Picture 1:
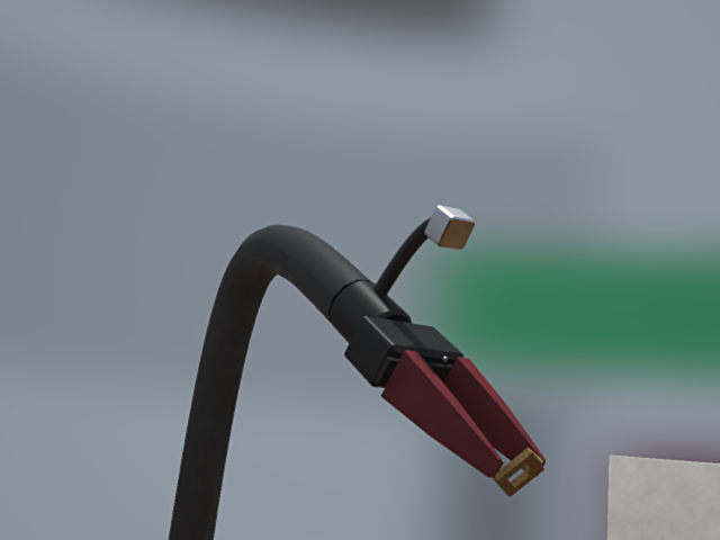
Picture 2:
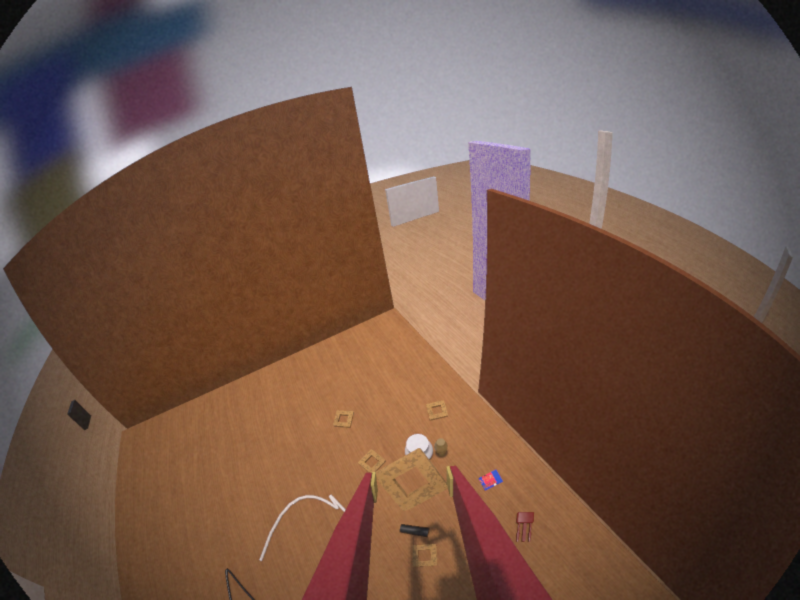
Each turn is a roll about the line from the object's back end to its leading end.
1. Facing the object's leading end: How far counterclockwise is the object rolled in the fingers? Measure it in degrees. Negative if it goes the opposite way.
-29
